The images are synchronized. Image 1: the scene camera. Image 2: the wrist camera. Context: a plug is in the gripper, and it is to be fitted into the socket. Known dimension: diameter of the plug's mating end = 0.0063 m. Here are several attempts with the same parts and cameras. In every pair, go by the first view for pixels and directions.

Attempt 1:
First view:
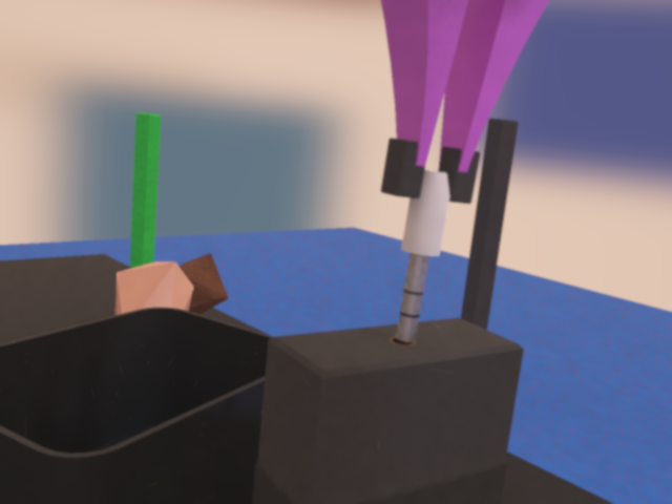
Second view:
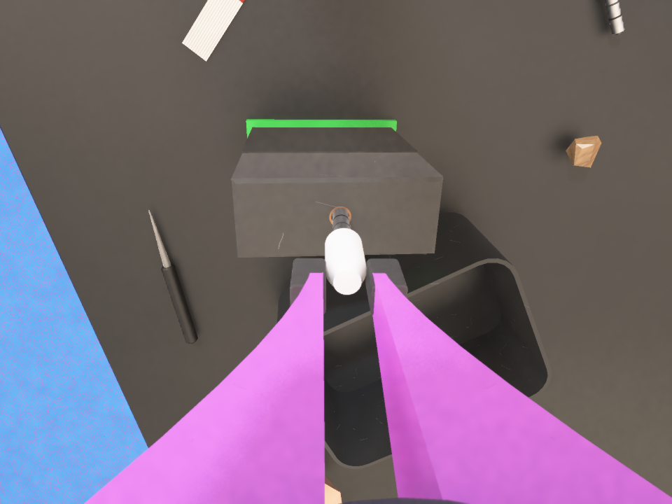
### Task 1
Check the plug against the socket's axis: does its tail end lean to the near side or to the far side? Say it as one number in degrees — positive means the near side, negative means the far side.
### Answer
-2.3

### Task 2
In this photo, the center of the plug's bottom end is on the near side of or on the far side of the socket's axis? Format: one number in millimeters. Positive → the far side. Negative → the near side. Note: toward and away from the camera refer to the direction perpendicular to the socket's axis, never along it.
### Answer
-0.9
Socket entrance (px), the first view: (402, 341)
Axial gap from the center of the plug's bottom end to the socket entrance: 0.3 mm

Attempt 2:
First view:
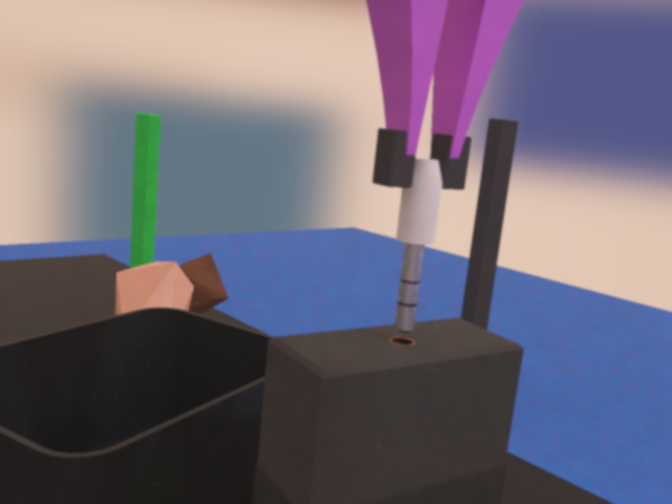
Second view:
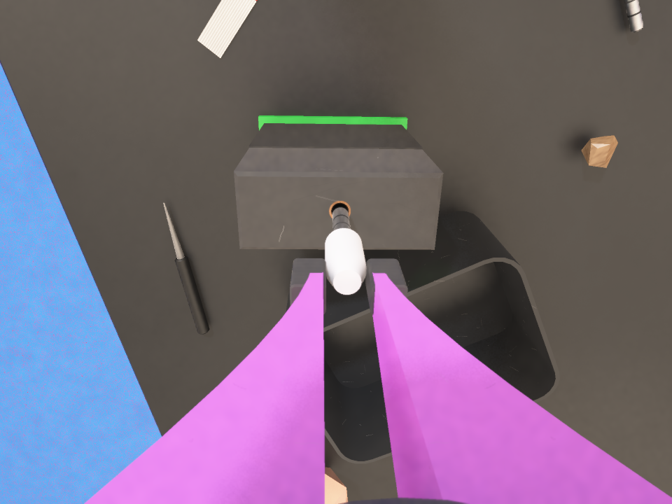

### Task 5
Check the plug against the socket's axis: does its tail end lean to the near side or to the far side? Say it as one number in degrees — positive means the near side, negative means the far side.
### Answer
0.0

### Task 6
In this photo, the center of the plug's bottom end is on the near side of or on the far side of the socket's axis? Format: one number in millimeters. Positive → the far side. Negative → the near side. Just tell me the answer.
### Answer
0.0
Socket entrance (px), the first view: (402, 341)
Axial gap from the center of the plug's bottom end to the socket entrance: 3.7 mm

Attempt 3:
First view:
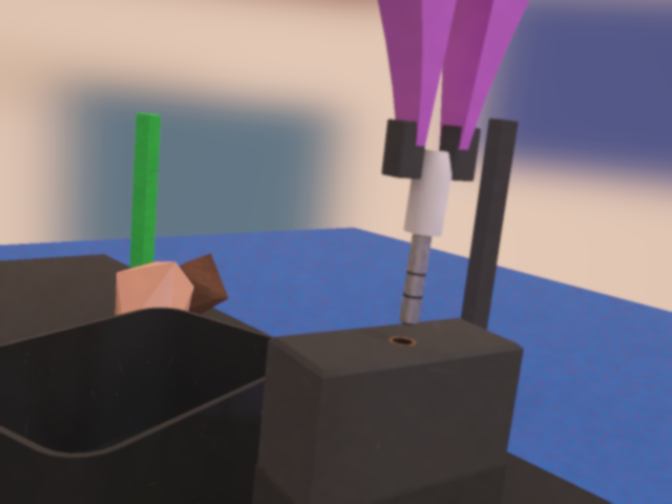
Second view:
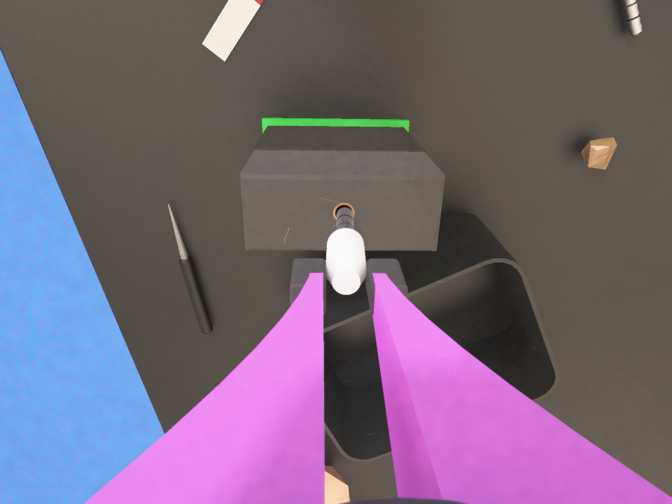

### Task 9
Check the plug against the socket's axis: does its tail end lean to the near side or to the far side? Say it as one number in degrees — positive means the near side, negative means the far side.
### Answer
-1.4

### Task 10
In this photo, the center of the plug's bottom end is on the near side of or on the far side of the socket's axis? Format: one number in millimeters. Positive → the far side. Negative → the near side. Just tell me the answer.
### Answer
-1.5
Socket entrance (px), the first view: (402, 341)
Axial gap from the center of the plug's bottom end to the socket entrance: 6.7 mm
